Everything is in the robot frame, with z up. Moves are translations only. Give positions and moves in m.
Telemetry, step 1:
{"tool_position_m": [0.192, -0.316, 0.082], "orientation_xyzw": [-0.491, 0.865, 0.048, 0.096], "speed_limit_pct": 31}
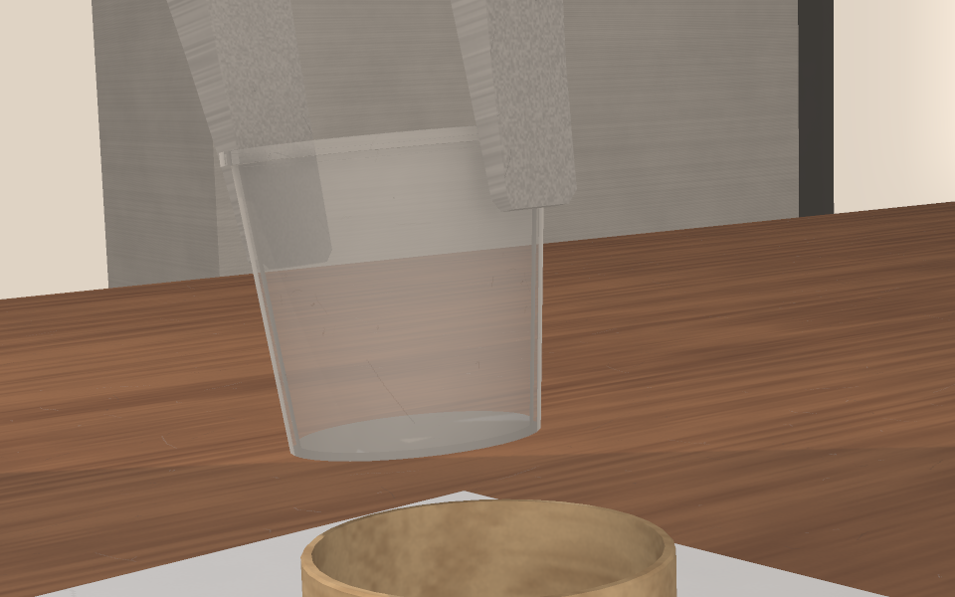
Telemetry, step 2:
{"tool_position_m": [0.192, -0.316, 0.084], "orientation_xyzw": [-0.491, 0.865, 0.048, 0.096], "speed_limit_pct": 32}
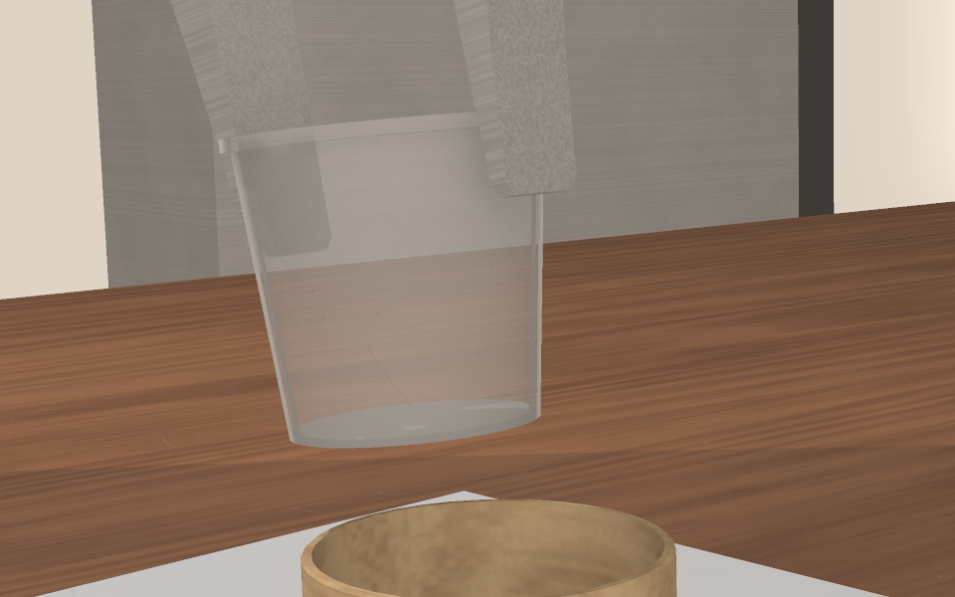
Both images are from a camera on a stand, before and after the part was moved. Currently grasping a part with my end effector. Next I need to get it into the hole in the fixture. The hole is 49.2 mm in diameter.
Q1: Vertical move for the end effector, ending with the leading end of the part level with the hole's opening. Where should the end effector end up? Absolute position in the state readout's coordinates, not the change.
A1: [0.192, -0.316, 0.070]
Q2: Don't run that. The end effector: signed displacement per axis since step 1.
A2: [0.000, 0.000, 0.002]
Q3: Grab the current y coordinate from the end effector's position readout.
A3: -0.316
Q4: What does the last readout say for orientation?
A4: [-0.491, 0.865, 0.048, 0.096]
